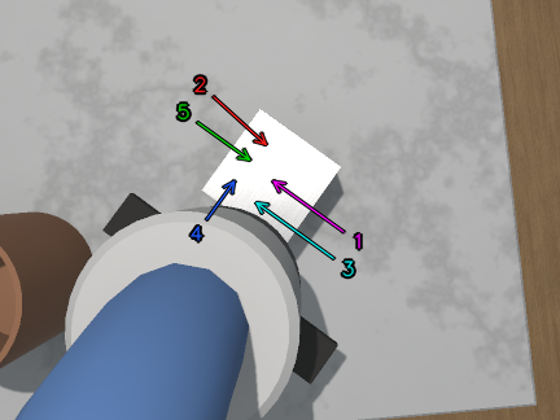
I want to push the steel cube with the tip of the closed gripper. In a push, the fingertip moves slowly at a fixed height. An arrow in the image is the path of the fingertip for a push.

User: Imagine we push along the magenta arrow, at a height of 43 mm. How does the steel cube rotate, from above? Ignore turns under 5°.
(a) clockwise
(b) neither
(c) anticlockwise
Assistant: b
